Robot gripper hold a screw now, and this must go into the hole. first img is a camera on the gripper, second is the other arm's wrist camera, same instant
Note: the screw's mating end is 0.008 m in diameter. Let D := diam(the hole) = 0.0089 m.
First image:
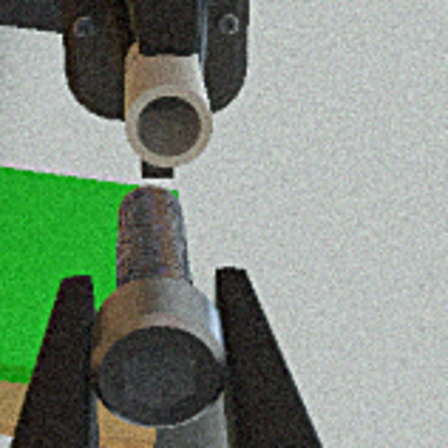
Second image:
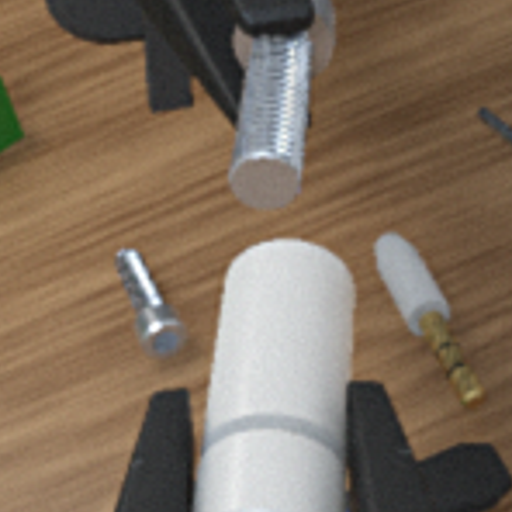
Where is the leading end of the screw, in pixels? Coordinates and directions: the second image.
(264, 183)

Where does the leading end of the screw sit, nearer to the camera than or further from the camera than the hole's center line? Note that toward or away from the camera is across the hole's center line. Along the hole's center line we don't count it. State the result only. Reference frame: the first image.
further

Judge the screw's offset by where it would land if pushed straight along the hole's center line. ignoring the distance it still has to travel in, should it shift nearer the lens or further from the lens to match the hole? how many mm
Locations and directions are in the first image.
nearer the lens, 4 mm

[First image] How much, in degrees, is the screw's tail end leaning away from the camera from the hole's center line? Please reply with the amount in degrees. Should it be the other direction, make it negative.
0

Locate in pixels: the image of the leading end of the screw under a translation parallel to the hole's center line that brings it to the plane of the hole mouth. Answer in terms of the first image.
(147, 154)

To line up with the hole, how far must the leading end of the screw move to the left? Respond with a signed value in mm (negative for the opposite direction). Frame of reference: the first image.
-3

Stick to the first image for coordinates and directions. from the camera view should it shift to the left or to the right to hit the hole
to the right

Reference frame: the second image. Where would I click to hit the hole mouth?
(289, 289)

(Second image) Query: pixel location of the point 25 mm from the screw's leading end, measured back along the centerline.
(281, 58)

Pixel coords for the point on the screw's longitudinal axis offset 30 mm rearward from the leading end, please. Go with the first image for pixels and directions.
(157, 343)

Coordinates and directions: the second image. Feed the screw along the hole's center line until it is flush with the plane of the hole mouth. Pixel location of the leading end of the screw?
(247, 311)

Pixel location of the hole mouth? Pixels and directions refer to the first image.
(168, 126)

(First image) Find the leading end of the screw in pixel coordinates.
(150, 213)

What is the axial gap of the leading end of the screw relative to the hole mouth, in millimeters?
20 mm

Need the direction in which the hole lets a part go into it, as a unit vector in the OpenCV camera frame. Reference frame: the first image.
[-0.06, -0.37, 0.93]

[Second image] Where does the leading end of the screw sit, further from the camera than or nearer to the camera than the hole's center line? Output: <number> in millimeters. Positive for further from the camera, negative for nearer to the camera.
+3
